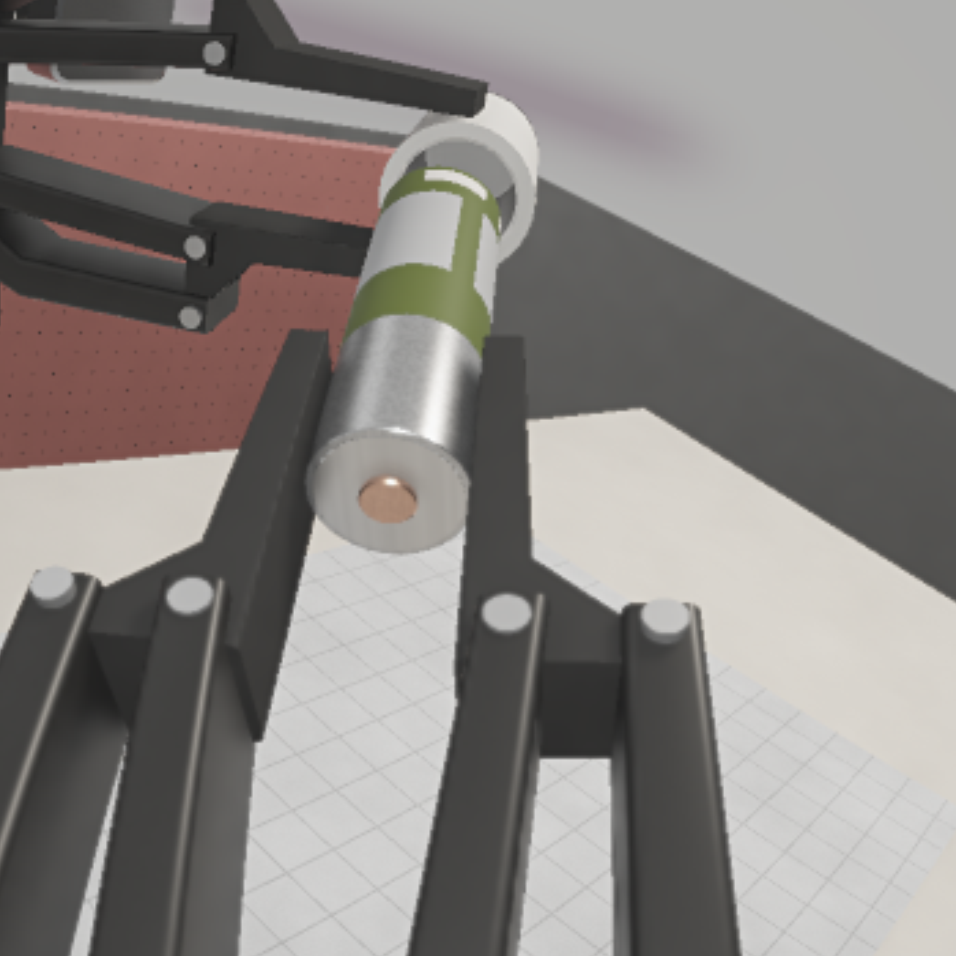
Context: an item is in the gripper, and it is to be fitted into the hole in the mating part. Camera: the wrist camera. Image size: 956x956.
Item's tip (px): (440, 219)
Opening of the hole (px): (456, 199)
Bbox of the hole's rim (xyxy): [398, 141, 515, 256]
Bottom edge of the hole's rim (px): (458, 256)
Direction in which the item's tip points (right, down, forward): [-0.02, -0.56, 0.83]
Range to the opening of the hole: 20.5 cm
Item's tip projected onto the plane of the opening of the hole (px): (447, 203)
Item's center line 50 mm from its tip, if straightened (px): (403, 307)
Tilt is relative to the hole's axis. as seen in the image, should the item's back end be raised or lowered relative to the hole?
it should be raised.
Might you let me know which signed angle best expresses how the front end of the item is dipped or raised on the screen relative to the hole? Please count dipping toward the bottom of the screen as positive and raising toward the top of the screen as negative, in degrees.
-15°
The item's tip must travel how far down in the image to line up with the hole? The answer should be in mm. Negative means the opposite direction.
-1
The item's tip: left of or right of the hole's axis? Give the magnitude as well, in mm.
Left, 2 mm
